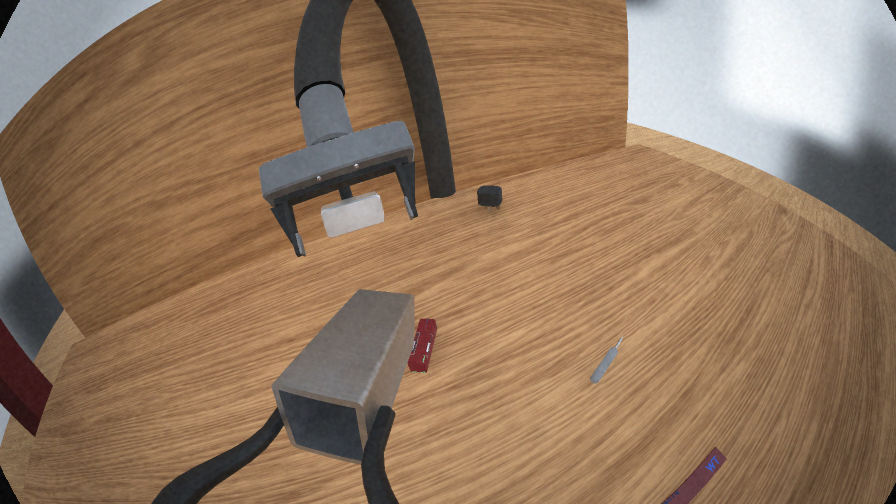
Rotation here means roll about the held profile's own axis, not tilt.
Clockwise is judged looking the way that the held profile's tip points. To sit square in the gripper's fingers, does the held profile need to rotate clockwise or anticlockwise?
Anticlockwise
